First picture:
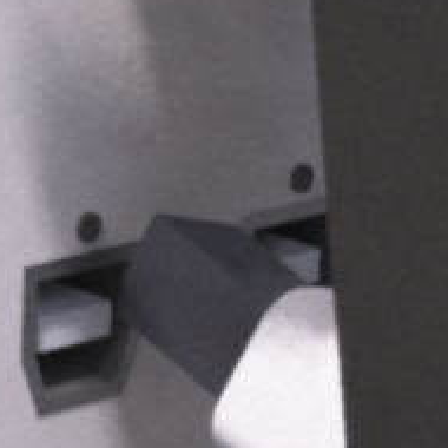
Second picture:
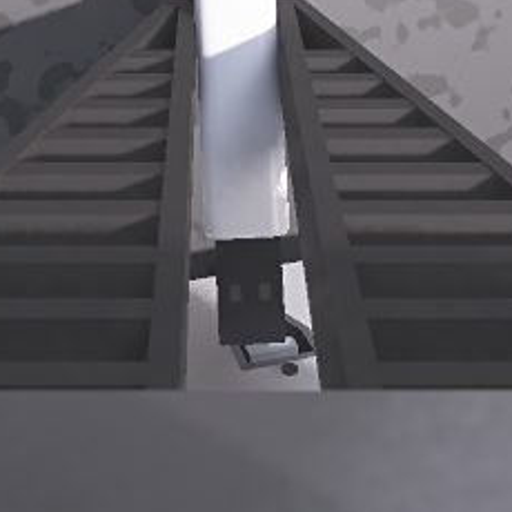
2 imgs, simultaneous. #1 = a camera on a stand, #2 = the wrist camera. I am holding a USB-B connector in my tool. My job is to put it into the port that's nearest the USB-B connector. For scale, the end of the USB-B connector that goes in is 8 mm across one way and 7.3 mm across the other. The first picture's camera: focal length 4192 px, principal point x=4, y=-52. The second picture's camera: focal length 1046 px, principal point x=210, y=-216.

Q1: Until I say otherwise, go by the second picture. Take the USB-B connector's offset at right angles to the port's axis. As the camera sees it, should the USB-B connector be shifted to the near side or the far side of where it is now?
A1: the far side

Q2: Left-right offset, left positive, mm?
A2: 2.4 mm

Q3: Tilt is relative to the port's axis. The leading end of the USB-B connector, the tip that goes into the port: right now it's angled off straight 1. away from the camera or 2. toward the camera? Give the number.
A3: 2

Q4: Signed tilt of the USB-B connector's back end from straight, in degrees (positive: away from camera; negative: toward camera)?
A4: +18°

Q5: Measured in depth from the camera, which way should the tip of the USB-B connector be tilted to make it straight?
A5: Away from the camera

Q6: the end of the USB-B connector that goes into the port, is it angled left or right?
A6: right

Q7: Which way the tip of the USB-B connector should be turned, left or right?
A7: It should be turned to the left.

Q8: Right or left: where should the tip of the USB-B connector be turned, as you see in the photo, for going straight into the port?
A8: left
